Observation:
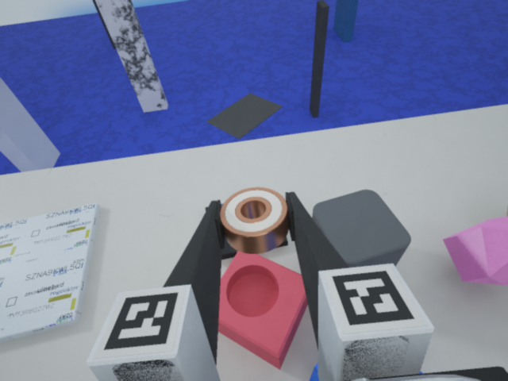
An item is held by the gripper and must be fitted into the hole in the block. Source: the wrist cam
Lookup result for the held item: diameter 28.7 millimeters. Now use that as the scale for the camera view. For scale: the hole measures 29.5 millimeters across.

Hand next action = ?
Tilt the item's top 7° toward the camera, pivoting on its lower end. Move the item 7 mm left and 7 mm toward the camera. Then guide it straight in.
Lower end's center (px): [256, 227]
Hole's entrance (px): [252, 289]
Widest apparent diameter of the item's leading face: 64 px
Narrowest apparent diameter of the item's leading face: 49 px
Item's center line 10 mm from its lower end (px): [253, 211]
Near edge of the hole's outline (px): [256, 316]
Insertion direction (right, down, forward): [0.09, 0.66, 0.75]
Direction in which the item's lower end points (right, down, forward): [0.13, 0.74, 0.66]
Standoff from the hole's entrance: 49 mm
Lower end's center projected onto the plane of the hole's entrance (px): [263, 274]
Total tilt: 8°
